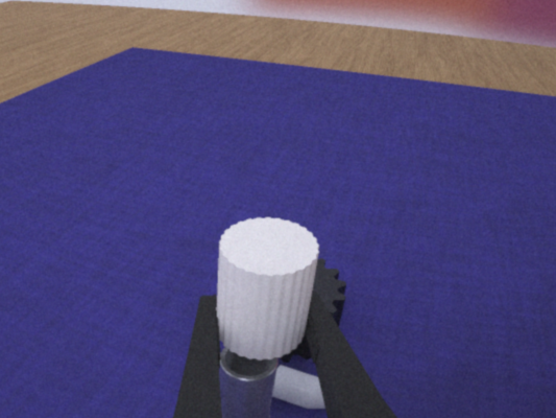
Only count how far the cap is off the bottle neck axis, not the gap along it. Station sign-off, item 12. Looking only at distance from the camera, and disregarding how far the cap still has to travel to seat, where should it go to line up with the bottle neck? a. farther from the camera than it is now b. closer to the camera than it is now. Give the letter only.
b

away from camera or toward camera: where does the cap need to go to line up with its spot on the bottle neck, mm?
toward camera, 3.5 mm

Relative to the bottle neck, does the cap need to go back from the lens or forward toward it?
Forward toward the lens, 3.5 mm.

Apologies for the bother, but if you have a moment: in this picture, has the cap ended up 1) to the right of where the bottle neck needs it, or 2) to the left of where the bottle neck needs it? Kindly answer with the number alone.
1

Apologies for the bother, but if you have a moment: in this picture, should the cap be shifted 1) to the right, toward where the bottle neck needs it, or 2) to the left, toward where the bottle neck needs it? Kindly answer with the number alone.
2

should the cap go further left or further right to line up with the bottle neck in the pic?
further left
